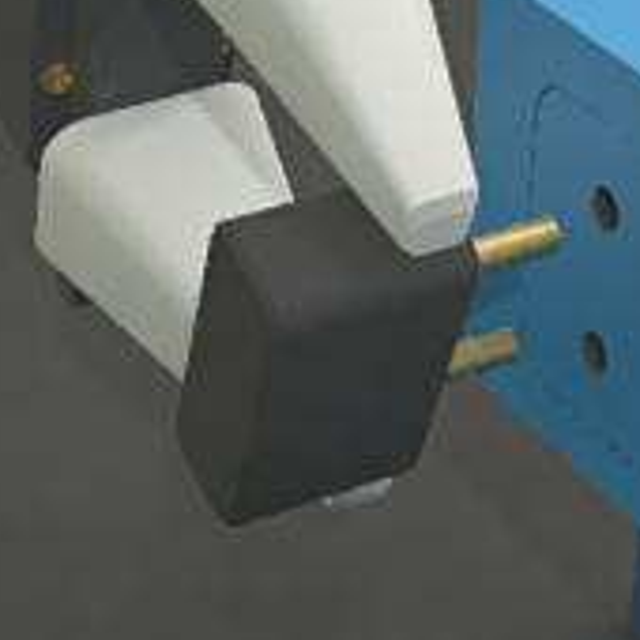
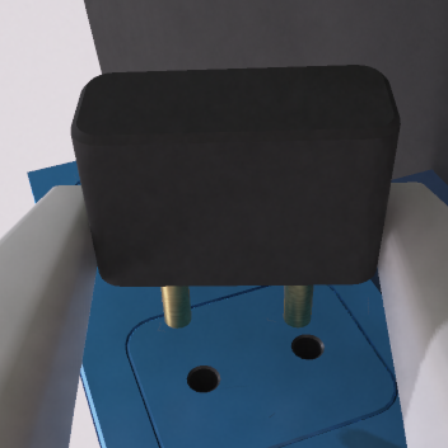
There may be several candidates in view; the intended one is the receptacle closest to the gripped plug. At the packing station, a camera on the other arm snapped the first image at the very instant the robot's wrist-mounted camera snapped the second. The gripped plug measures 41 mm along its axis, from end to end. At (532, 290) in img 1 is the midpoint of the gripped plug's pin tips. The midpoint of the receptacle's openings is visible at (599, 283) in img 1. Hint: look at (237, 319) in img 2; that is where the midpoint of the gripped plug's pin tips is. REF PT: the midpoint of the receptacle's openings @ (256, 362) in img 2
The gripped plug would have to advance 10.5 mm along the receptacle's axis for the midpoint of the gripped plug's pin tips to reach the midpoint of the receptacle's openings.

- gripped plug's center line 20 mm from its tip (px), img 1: (384, 335)
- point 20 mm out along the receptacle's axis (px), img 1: (454, 326)
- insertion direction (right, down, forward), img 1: [0.88, -0.34, 0.32]
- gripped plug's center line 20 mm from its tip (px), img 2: (235, 226)
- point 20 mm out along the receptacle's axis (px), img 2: (258, 280)
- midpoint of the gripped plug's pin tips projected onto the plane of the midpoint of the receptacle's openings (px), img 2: (237, 360)
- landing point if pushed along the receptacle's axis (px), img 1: (608, 268)

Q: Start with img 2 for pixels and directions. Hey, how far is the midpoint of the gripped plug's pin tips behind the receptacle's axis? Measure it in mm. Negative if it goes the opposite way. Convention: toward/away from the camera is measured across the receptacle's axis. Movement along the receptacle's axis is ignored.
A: +0.4

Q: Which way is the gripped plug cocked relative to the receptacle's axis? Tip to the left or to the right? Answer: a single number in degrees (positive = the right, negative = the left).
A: +1

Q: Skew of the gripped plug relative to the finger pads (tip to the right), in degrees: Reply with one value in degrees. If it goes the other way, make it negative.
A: +1

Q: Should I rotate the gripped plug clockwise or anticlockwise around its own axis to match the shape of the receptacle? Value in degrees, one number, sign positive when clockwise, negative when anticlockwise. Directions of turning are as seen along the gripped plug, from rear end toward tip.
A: -21

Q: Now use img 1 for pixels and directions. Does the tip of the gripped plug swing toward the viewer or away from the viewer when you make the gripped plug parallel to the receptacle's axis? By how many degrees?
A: 1° toward

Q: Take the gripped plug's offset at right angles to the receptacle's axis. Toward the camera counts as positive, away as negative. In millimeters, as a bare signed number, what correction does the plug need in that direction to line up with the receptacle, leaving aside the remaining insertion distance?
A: -2.9

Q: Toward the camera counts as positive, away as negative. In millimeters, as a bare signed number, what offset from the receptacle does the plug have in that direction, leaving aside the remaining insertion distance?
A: 2.9
